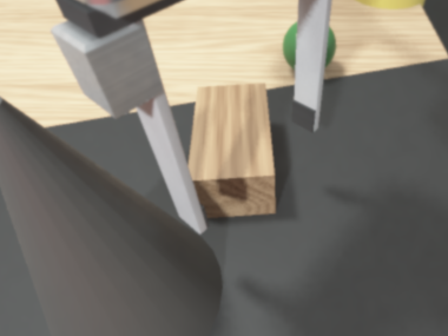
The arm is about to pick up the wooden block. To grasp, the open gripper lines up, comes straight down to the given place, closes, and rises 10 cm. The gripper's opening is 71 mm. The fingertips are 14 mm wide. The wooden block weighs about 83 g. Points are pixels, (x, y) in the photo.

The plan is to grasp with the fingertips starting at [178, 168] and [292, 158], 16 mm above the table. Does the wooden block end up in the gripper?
Yes.
